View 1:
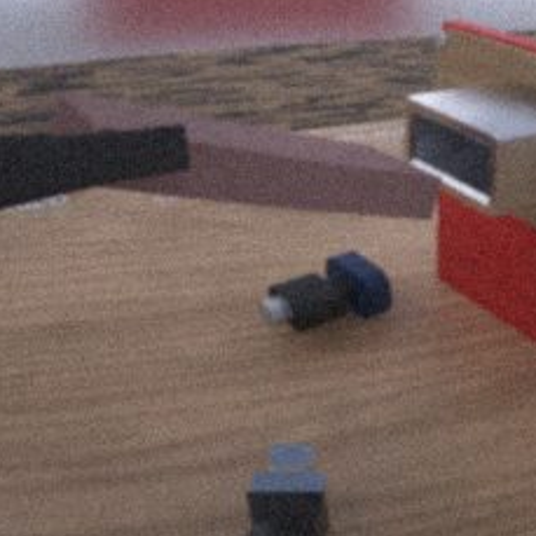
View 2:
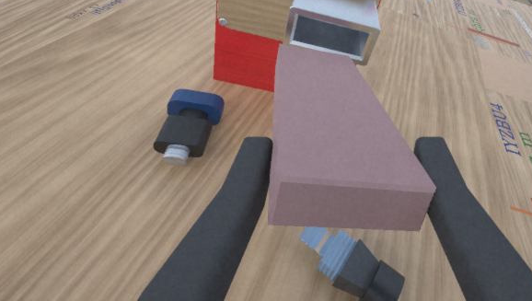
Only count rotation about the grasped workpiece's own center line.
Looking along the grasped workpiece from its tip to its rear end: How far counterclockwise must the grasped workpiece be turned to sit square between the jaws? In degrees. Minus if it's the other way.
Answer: -13.1
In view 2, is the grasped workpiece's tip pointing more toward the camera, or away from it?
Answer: Away
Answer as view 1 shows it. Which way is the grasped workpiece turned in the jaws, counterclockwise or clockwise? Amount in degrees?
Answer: Clockwise, 13.1°
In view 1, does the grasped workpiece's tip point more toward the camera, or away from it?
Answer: Away
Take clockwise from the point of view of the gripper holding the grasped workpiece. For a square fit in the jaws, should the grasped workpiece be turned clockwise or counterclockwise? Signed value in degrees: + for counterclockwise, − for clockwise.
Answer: 13.1
